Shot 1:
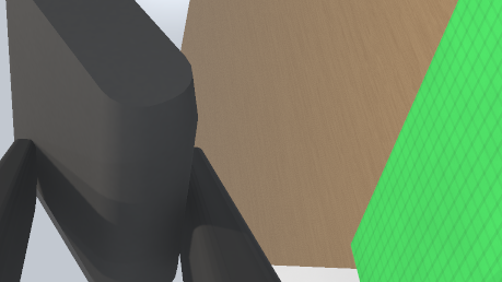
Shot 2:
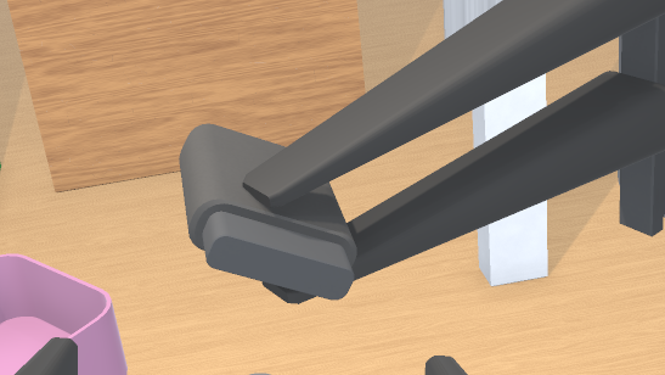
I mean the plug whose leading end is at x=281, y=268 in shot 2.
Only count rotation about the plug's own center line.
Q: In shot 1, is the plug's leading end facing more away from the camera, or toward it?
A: Away
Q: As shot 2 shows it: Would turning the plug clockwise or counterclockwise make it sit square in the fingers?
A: Counterclockwise
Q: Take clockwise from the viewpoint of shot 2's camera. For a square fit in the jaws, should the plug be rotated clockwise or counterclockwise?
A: Counterclockwise
